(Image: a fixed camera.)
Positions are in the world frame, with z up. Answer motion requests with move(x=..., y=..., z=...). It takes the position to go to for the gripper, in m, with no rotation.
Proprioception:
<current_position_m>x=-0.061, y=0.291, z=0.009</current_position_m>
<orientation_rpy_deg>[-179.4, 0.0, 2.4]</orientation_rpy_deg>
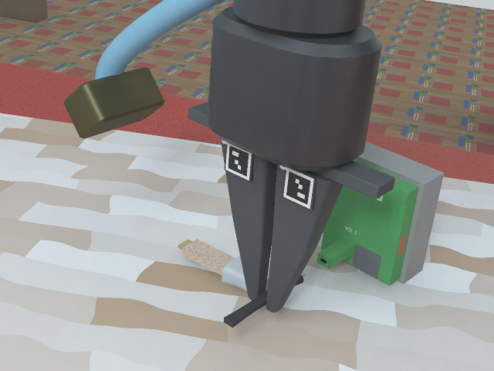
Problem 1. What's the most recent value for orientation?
[-179.4, 0.0, 2.4]
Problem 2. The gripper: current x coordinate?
-0.061
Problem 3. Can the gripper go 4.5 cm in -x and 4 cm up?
move(x=-0.106, y=0.291, z=0.049)
